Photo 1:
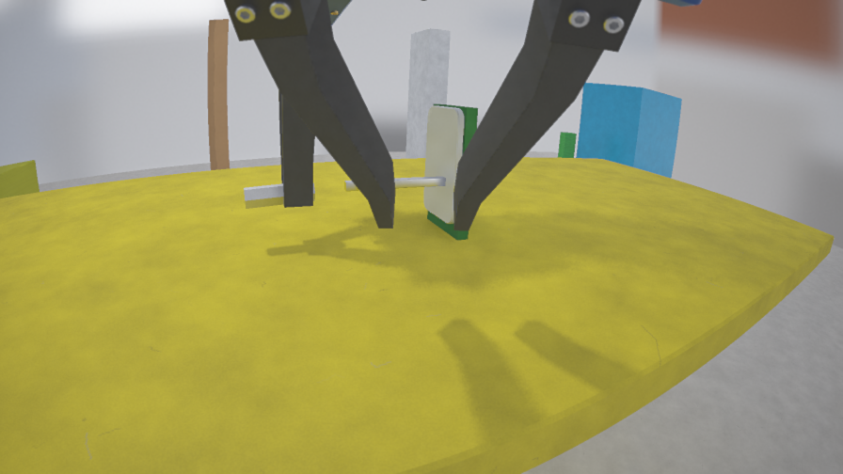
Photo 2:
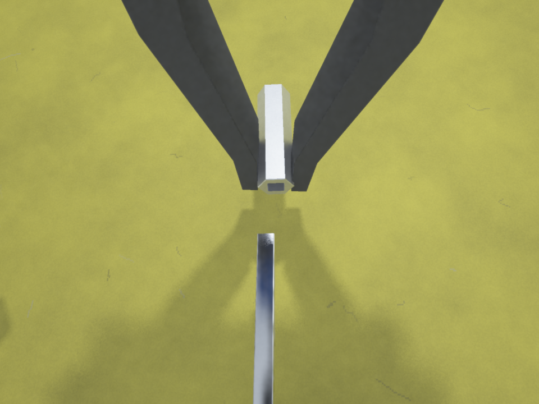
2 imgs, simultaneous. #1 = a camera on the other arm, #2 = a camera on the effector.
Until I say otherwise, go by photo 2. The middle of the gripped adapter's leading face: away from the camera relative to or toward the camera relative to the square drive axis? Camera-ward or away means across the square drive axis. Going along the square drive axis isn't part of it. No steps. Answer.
away
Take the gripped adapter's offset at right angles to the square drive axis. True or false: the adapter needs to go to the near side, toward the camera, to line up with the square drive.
True
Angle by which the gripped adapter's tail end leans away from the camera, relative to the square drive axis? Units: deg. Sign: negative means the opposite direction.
1.4
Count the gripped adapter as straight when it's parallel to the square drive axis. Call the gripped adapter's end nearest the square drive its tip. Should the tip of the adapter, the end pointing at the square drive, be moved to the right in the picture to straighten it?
No
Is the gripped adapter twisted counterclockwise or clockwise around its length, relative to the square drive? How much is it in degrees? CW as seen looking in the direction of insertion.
counterclockwise, 1.5°
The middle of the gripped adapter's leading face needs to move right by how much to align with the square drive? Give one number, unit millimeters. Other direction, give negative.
-3.5
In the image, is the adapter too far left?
No
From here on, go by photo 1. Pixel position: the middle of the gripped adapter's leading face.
[313, 190]
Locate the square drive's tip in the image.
[345, 186]
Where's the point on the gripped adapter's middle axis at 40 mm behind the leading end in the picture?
[256, 197]
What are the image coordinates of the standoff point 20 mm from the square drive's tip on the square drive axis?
[317, 187]
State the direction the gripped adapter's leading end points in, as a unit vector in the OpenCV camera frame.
[0.91, -0.12, 0.40]
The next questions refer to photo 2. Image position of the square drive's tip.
[266, 236]
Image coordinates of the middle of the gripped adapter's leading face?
[275, 187]
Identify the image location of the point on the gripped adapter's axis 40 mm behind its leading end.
[274, 108]
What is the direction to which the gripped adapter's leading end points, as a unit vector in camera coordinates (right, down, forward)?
[0.02, 0.89, -0.45]
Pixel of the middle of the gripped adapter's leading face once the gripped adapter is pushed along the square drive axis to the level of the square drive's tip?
[275, 238]
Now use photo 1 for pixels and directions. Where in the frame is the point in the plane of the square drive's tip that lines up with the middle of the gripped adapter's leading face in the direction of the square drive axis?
[344, 188]
